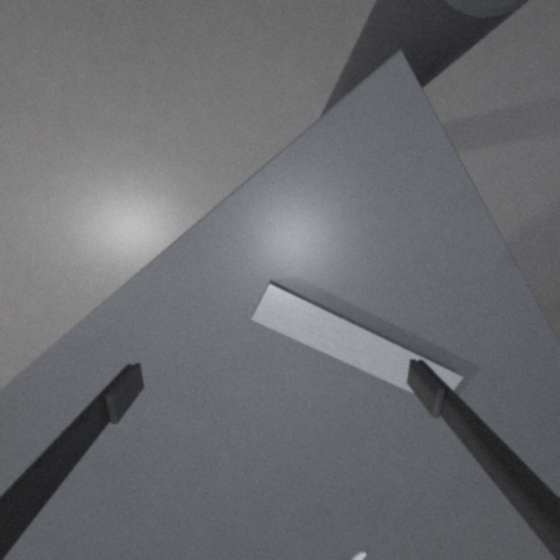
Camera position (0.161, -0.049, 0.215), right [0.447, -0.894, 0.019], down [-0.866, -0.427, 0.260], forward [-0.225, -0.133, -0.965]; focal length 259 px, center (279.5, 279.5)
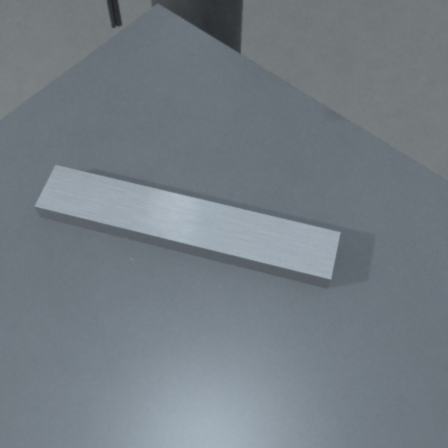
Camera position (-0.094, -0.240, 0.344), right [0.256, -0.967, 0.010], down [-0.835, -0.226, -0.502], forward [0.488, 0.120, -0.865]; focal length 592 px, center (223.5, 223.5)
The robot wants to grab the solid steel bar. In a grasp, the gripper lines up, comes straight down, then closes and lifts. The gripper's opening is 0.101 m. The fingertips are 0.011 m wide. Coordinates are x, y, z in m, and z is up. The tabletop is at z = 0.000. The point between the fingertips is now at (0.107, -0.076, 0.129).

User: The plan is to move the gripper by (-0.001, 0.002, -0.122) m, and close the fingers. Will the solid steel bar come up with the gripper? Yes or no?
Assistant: No

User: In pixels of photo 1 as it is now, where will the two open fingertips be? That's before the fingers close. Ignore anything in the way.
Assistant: (212, 284) and (333, 283)

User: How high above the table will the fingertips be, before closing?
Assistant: 0.007 m
